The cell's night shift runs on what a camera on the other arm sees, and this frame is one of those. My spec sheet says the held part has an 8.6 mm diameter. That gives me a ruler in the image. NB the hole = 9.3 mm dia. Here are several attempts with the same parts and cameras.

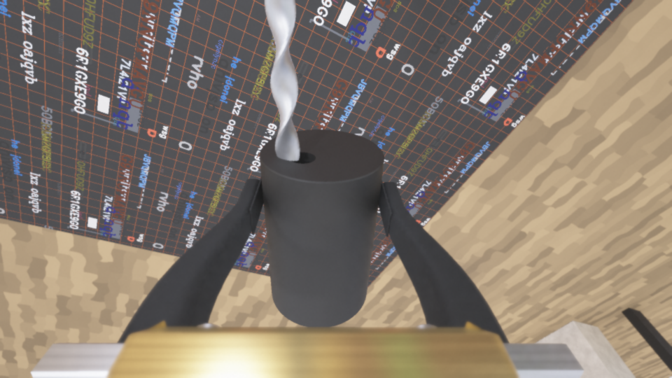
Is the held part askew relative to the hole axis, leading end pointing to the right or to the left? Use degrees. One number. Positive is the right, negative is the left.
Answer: 0

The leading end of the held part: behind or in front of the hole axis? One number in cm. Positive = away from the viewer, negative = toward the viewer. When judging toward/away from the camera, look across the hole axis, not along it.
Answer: 0.00

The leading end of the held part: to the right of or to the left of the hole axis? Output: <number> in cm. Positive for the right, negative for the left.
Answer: -0.52

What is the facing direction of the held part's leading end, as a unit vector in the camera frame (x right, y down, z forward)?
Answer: [-0.03, 0.85, 0.53]

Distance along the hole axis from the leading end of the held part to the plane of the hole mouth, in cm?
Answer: 0.02 cm

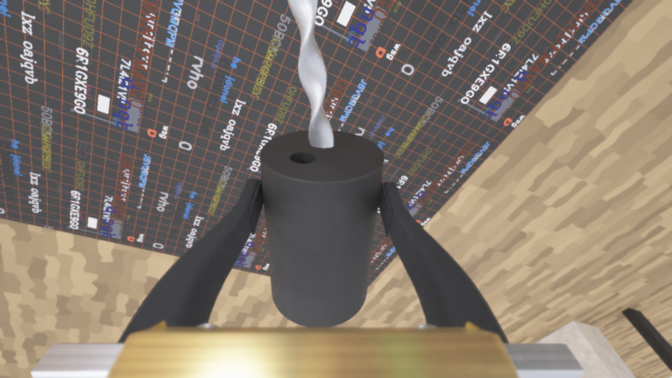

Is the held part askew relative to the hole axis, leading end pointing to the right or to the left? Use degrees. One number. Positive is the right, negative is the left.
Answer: 8

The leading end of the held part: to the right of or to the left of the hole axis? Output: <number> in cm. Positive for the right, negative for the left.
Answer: 0.68

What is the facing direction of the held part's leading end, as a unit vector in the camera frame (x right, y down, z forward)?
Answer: [0.10, 0.83, 0.55]

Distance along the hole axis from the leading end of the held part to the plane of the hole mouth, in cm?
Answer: 0.50 cm

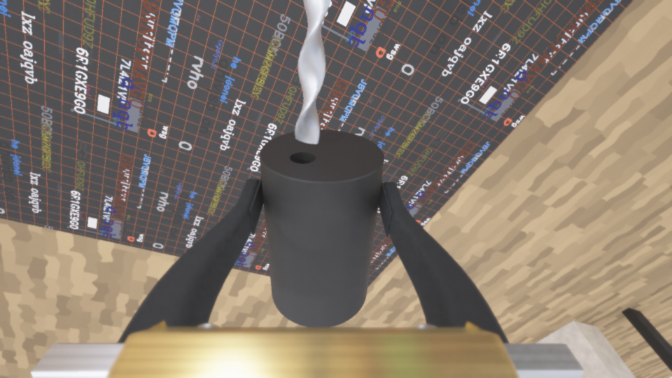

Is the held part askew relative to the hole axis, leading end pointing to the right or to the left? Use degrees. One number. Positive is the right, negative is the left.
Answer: -4

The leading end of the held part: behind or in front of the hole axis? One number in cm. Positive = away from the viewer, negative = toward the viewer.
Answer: 0.00

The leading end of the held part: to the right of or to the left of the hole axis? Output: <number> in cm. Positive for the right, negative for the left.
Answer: 0.14

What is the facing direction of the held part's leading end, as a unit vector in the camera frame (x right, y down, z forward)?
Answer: [-0.11, 0.84, 0.53]

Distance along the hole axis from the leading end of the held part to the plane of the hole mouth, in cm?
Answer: 0.66 cm

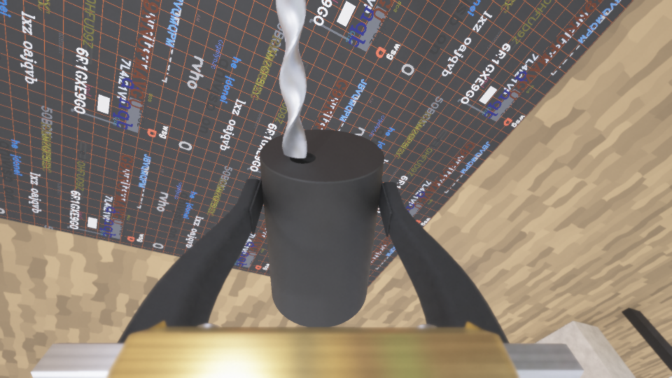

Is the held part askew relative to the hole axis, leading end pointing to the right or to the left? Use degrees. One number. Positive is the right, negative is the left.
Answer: 0

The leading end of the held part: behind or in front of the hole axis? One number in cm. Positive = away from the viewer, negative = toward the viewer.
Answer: -0.02

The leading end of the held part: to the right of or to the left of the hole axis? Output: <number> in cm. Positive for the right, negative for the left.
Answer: -0.28

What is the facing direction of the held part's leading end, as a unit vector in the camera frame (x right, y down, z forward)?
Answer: [-0.04, 0.88, 0.48]

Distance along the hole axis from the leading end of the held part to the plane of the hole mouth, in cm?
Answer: 0.11 cm

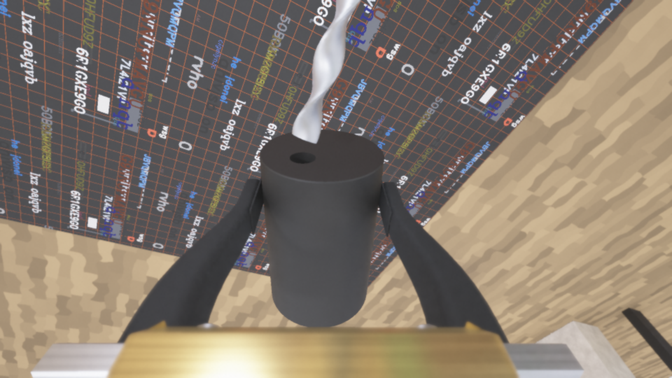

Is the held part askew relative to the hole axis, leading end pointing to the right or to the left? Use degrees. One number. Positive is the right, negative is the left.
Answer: -18

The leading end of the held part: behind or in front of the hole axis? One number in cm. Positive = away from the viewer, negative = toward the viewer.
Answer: -1.06

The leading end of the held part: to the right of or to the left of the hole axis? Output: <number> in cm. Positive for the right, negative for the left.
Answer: 0.05

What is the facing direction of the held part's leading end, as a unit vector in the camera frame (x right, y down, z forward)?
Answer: [-0.33, 0.89, 0.33]

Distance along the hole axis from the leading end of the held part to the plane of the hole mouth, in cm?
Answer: 1.18 cm

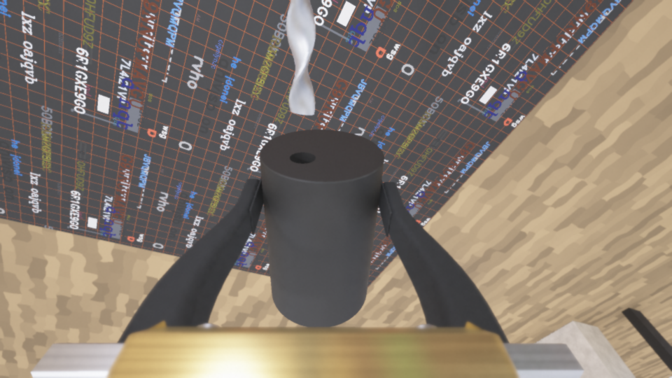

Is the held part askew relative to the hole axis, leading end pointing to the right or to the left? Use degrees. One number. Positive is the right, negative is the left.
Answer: 0

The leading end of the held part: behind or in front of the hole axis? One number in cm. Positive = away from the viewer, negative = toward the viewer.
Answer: 0.00

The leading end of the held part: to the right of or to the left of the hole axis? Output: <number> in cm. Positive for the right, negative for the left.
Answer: 0.00

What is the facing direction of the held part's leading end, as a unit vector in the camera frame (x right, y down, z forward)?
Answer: [-0.04, 0.85, 0.52]

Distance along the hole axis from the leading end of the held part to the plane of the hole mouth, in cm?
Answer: 1.64 cm

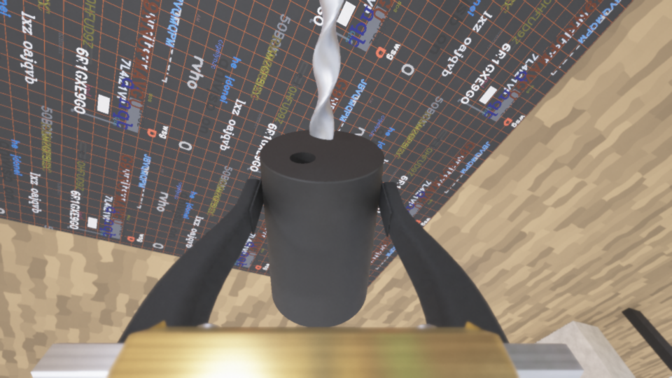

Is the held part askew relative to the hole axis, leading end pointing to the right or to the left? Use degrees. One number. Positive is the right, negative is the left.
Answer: -3

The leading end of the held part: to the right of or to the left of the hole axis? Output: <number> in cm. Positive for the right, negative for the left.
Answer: 0.64

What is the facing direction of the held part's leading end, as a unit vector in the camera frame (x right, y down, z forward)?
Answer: [-0.09, 0.85, 0.52]

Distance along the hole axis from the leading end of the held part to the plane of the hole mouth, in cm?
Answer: 0.82 cm

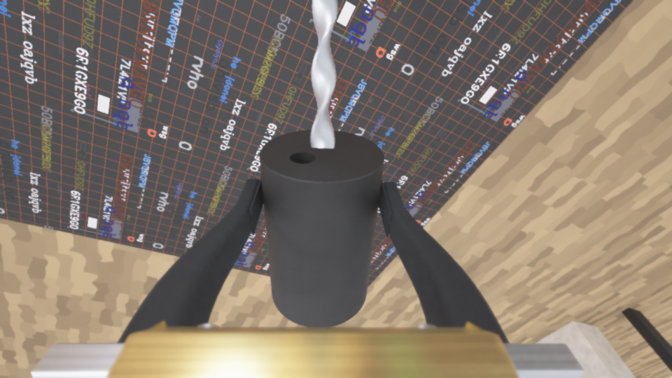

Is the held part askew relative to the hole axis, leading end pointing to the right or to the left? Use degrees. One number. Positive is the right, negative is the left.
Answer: -1

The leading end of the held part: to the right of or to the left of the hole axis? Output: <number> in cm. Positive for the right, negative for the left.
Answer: 0.69

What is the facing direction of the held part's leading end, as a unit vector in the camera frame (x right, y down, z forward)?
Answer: [-0.03, 0.98, 0.17]

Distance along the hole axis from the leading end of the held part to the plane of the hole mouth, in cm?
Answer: 0.41 cm
